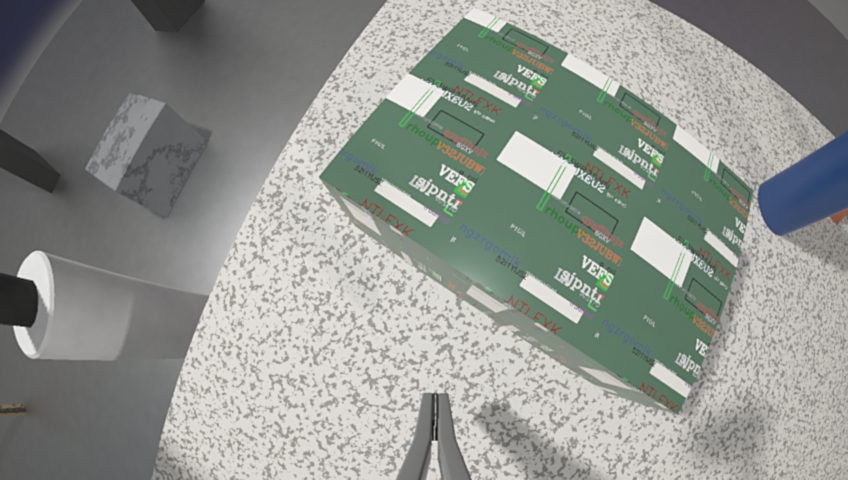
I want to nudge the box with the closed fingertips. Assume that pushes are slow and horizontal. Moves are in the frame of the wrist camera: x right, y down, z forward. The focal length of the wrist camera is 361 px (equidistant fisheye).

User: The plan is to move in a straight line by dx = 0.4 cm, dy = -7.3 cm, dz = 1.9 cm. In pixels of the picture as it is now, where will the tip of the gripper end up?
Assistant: [443, 223]

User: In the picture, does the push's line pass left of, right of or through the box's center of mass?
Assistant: Left of it

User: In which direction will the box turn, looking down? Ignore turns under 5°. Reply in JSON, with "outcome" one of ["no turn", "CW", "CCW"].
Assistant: {"outcome": "CW"}

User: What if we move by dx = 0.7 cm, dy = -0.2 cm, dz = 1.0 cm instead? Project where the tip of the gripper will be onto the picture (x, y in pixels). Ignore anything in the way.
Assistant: [451, 389]

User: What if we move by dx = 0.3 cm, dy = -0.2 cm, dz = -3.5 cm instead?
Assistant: [449, 444]
